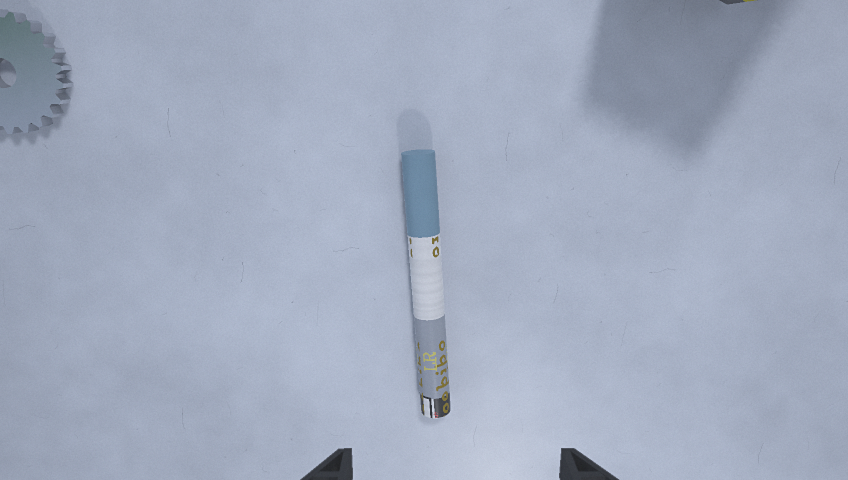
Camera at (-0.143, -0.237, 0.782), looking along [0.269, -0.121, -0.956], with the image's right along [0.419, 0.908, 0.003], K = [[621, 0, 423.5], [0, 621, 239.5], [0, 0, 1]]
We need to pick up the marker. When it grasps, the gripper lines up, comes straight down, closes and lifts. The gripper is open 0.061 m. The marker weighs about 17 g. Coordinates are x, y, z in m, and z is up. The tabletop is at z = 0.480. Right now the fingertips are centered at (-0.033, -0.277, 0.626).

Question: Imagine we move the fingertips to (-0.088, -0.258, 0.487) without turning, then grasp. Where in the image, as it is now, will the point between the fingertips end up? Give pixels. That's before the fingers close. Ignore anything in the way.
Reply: (431, 175)

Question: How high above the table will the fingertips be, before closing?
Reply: 0.007 m

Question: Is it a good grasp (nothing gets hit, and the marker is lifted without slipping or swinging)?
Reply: Yes
